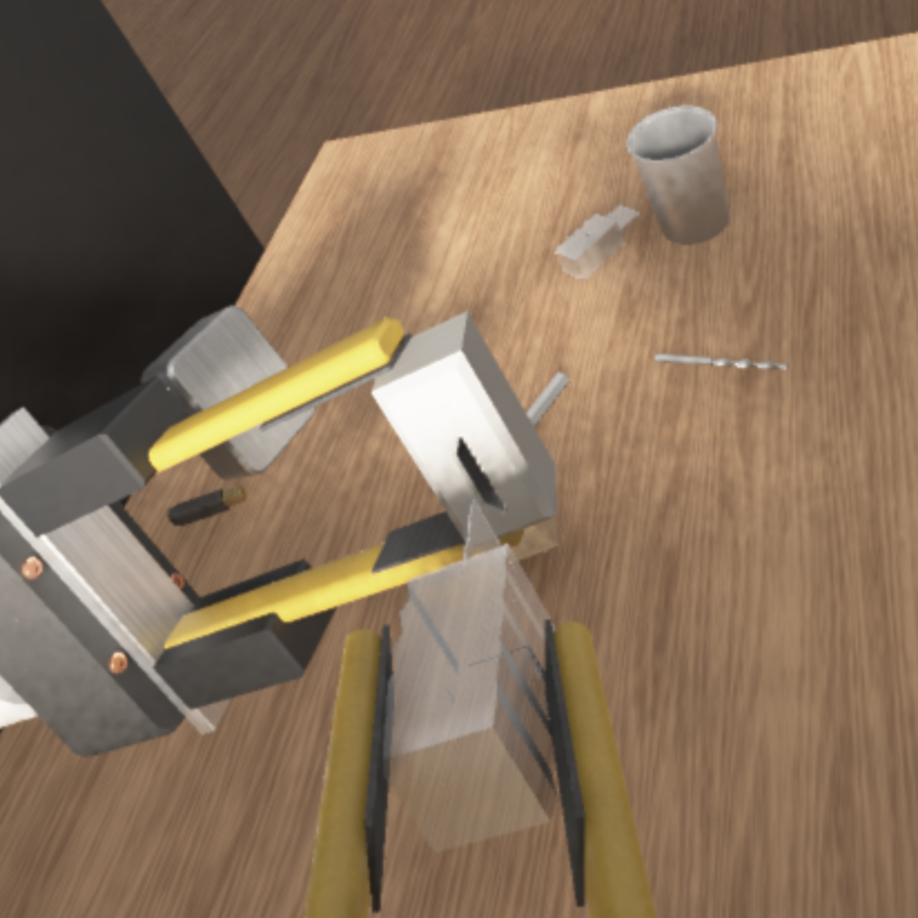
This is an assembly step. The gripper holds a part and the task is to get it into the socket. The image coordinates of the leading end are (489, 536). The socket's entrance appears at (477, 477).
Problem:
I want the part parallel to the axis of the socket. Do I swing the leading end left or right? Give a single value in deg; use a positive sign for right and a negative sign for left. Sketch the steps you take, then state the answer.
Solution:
Leading end at (489, 536)
50 mm back along its center line: (467, 750)
If it were straight, that would be at (475, 752)
The difference has a component of 7.7 px left
At about 7.1 px/mm, that's 7.7 / 7.1 = 1.1 mm
Its rear end leans asin(1.1 / 50) = 1° that way, so its leading end points right
So: -1
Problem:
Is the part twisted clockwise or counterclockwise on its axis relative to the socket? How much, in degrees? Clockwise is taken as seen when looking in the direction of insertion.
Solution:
Clockwise, 2°
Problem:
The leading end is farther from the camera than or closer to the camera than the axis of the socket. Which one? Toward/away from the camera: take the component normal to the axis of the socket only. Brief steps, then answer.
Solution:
Leading end at (489, 536), socket at (477, 477)
Gap along the axis ≈ 12.1 mm
Pushed straight in, it lands at (492, 500)
Its miss has a component of 21.0 px farther from the camera
Scale that way ≈ 4.24 px/mm
Offset = 21.0 / 4.24 = 5.0 mm
So: Farther
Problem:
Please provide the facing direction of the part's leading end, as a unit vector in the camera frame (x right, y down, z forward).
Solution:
[0.11, -0.37, 0.92]
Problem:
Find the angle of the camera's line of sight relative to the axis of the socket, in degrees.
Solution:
33°
